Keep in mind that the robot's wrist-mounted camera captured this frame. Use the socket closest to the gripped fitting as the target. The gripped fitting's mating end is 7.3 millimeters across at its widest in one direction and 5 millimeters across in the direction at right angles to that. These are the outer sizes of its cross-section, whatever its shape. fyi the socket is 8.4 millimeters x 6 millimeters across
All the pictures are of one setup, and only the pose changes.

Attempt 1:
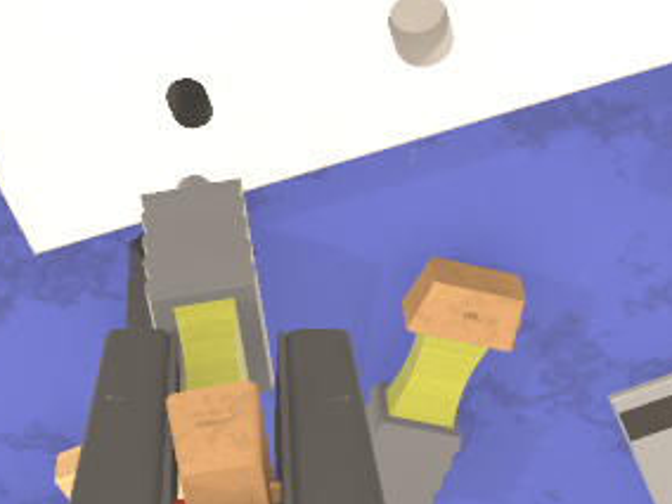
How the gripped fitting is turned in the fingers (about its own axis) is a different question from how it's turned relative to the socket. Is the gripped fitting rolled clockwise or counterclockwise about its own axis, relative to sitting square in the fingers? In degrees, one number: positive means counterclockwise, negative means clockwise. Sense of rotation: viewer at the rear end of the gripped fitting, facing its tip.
+9
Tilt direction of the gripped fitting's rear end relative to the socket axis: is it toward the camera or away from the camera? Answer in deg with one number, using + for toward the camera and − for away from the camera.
+3
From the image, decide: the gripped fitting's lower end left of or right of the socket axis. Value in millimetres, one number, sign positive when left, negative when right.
-1.4
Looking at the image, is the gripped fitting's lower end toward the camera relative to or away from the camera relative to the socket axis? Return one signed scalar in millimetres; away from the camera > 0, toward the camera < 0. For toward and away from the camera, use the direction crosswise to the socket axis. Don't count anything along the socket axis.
-2.5
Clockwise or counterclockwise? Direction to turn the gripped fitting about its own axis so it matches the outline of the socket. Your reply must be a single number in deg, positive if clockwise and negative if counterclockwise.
-11
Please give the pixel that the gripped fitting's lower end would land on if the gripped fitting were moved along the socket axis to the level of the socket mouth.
(200, 88)
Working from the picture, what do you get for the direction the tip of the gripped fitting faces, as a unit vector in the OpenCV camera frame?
[-0.08, -0.59, 0.81]

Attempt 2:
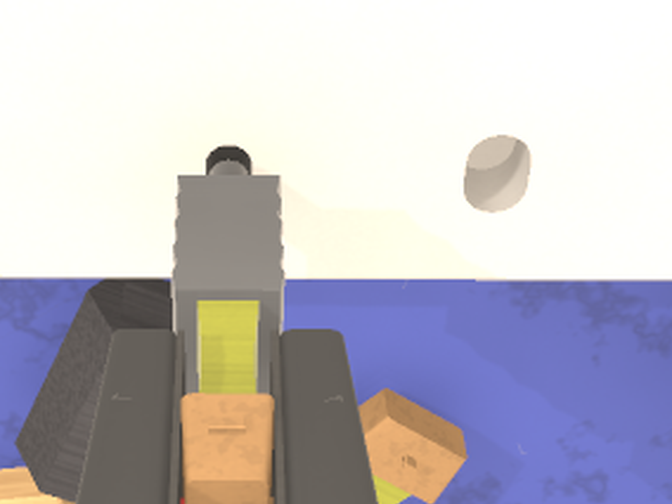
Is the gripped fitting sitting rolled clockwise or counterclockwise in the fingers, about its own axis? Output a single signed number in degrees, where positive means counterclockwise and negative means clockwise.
0
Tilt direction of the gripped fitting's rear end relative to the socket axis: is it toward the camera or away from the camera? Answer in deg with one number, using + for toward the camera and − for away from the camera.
0
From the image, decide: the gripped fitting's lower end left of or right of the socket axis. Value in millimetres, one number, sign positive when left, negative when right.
0.0
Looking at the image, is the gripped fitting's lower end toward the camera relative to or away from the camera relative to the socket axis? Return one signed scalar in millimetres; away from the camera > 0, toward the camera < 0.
0.0
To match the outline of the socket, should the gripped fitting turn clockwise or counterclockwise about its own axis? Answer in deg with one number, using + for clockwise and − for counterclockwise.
0
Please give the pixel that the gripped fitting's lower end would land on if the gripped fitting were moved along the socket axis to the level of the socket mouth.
(228, 173)
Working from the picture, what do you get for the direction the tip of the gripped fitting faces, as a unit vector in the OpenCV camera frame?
[0.00, -0.63, 0.78]

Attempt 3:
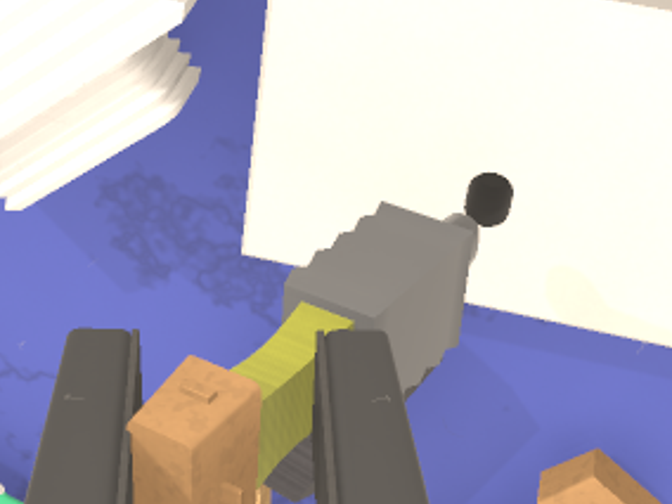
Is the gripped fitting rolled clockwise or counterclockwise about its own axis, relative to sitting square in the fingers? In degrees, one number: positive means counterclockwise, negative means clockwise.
-2
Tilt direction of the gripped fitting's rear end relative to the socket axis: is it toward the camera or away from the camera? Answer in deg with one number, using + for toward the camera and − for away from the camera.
+1
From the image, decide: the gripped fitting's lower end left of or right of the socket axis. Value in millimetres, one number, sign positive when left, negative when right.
+2.2
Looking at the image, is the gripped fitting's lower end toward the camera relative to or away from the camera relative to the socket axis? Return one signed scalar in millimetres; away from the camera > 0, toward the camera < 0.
-0.9
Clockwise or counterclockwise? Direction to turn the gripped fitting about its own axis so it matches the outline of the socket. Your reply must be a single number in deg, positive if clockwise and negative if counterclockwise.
+4
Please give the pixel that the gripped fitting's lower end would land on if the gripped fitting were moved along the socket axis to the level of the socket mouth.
(473, 190)
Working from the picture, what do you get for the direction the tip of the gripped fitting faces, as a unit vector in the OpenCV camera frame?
[0.57, -0.45, 0.69]

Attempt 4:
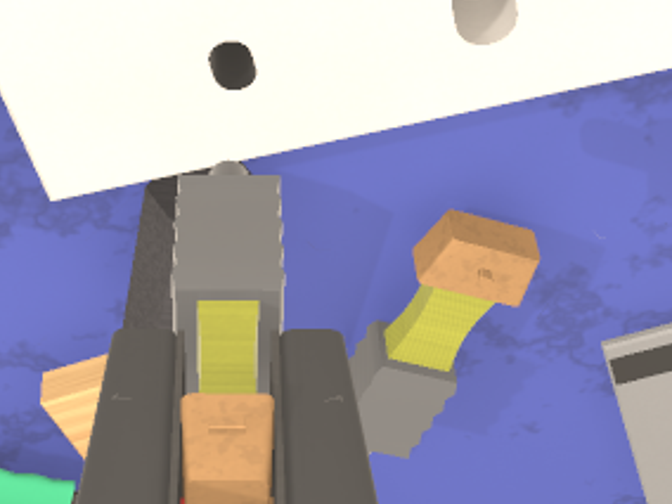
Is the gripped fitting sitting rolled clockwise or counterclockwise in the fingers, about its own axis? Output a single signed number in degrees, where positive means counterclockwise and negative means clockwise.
0
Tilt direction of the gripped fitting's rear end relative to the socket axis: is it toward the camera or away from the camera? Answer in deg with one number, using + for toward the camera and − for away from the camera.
+9
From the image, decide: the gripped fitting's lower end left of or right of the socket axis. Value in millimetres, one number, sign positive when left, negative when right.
+1.2
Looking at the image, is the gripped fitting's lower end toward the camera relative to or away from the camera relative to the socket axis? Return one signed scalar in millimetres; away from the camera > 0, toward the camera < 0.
+1.7
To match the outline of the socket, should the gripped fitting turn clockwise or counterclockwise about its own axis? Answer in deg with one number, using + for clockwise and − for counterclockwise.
-15
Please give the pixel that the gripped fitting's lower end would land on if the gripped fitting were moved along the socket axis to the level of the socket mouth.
(224, 76)
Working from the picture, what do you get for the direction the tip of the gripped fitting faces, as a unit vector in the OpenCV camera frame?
[0.00, -0.63, 0.78]

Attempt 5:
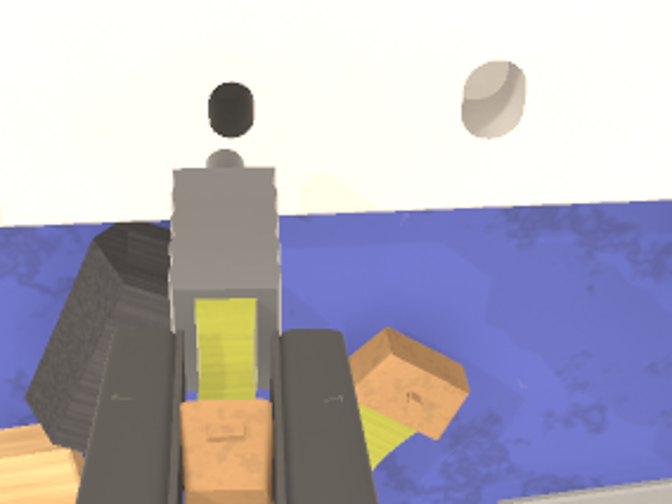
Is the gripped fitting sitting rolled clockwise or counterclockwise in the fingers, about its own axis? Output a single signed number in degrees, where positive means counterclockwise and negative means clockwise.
+2
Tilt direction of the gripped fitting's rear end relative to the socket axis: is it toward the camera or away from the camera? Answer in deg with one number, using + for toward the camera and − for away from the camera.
-2
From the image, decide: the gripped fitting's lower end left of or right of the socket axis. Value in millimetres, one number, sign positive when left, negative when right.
+1.5
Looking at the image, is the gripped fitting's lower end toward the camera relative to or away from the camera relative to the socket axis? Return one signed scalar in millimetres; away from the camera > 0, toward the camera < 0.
+2.9
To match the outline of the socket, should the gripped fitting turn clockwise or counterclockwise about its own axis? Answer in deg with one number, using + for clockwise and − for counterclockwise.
0
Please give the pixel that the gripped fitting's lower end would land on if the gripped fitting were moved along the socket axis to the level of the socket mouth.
(221, 130)
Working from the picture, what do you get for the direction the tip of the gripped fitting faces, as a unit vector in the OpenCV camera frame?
[-0.01, -0.66, 0.75]
